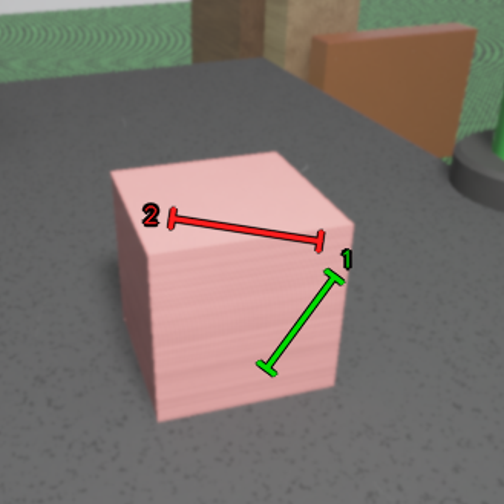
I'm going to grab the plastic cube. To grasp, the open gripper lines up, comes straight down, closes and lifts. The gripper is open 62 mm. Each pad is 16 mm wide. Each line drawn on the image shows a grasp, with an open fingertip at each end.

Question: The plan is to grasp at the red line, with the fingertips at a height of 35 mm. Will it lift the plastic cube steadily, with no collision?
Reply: No.
